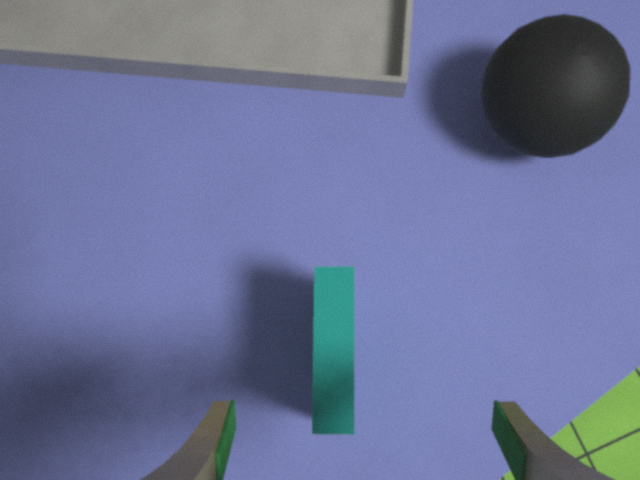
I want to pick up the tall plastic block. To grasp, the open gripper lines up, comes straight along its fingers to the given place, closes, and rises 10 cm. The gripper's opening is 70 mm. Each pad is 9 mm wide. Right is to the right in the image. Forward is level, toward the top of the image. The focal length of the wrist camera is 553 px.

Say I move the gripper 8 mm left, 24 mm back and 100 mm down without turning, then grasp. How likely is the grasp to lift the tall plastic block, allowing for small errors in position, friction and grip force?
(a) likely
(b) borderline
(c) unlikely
c

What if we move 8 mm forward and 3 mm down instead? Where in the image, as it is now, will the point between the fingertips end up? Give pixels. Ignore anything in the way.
(362, 385)

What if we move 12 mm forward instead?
(362, 369)

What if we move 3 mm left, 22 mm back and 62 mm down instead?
(345, 464)

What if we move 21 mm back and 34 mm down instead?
(358, 474)
